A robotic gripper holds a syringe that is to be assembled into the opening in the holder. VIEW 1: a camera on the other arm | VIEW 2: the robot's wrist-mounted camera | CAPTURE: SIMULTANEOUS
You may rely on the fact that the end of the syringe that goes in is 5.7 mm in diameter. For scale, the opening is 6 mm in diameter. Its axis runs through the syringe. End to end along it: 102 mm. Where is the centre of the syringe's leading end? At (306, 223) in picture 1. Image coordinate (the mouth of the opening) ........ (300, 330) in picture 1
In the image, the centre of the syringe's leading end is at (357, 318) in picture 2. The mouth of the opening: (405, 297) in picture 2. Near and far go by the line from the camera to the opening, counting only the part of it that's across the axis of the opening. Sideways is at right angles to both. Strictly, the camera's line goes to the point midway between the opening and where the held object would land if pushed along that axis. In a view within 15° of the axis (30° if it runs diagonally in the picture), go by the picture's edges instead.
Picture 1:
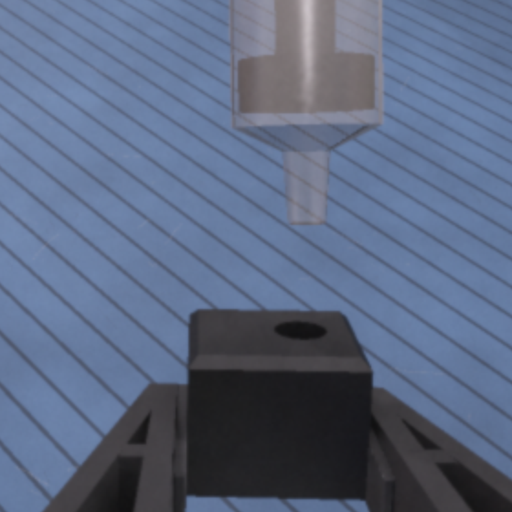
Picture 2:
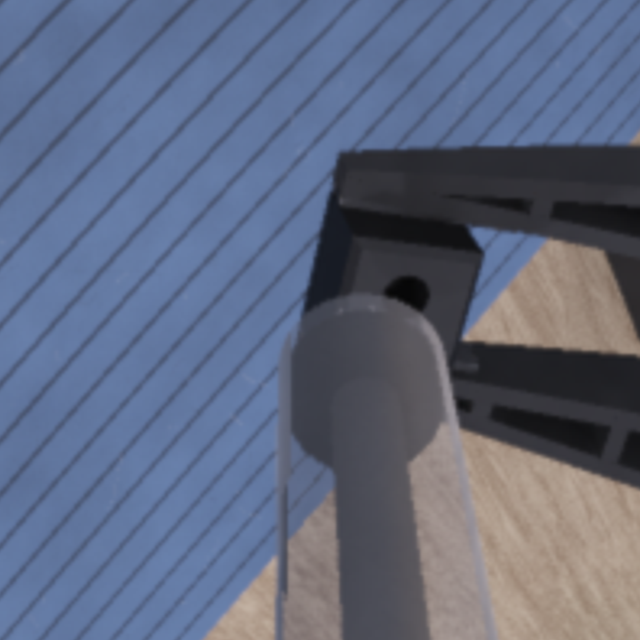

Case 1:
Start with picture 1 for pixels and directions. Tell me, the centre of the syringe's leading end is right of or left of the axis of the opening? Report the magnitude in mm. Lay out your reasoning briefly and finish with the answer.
Tip at (306, 223), opening at (300, 330)
Gap along the axis ≈ 10.4 mm
Pushed straight in, it lands at (303, 305)
Its miss has a component of 2.0 px right
Scale that way ≈ 8.55 px/mm
Offset = 2.0 / 8.55 = 0.2 mm
Answer: Right, 0.2 mm
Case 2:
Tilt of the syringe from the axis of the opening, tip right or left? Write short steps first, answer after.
Tip at (306, 223)
20 mm back along its center line: (305, 55)
If it were straight, that would be at (313, 54)
The difference has a component of 8.5 px left
At about 8.65 px/mm, that's 8.5 / 8.65 = 1.0 mm
Its rear end leans asin(1.0 / 20) = 3° that way, so its tip points right
Answer: Right
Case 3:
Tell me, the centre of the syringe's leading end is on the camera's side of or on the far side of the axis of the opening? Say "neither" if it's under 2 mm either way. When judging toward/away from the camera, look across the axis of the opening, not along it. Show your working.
Picture 1: tip at (306, 223), opening at (300, 330)
Picture 2: tip at (357, 318), opening at (405, 297)
Let g be the gap along the axis, d the offset away from picture 1's camera, and s the offset to the right in picture 1
s ≈ 0.2 mm
In picture 1 it looks 12.8 mm out along the axis: 0.94 g + 0.35 d = 12.8
In picture 2 it looks -0.4 mm out along the axis: 0.5 g - 0.62 d - 0.61 s = -0.4
Solving: g = 10.3 mm, d = 8.8 mm
Answer: Far side
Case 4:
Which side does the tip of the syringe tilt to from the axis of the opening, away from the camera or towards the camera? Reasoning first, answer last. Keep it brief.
If it were straight, the syringe would be seen about 77° from end-on
It's seen about 85° from end-on
Its rear end leans 85 - 77 = 8° away from the camera, so its tip points towards the camera
Answer: Towards
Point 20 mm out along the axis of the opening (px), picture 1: (307, 156)
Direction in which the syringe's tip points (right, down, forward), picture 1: [0.02, 1.00, 0.08]
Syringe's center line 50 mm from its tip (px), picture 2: (382, 597)
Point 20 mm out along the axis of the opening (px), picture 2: (448, 379)
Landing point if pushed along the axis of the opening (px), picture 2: (339, 279)
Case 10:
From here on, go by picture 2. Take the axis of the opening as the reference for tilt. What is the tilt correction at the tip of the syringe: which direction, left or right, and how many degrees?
Left, 8°
